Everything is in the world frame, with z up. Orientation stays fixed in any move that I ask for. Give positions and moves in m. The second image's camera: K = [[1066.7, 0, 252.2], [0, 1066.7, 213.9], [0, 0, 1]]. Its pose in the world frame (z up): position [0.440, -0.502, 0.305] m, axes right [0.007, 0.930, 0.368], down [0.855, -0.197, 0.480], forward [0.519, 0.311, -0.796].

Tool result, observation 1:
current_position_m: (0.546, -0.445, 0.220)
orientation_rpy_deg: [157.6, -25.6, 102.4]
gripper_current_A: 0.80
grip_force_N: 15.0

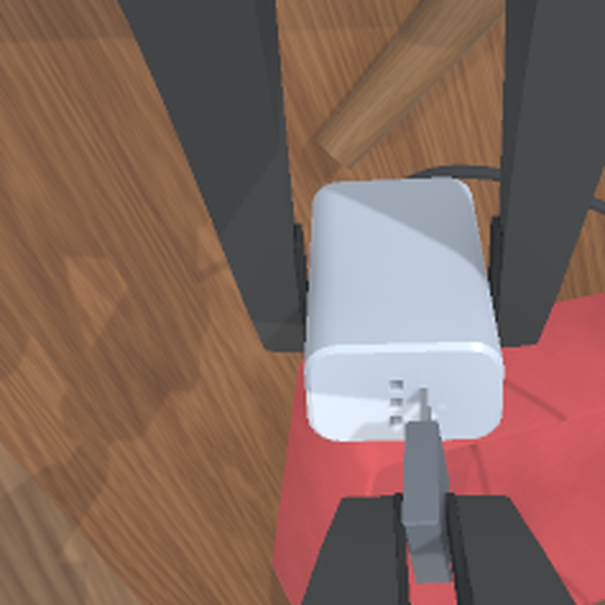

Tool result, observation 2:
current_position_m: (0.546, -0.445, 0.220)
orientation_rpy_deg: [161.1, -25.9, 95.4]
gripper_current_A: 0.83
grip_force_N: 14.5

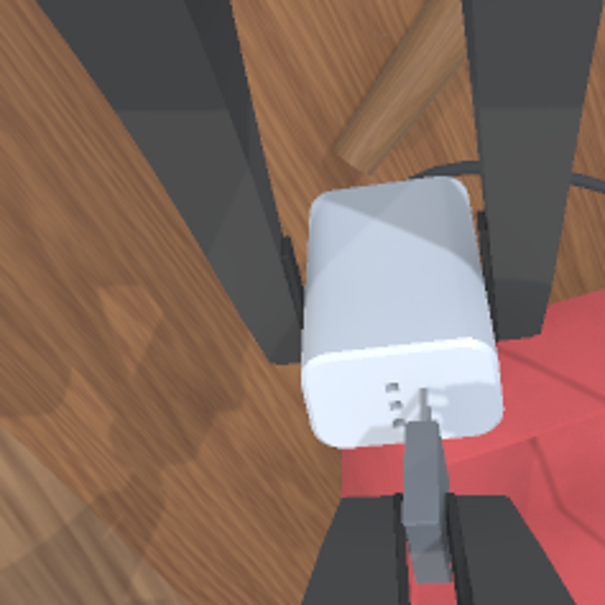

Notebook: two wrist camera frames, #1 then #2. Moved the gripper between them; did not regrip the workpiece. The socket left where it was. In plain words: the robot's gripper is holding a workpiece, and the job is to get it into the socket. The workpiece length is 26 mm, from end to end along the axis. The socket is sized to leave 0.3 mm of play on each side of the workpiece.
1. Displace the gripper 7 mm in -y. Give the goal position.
(0.546, -0.452, 0.220)
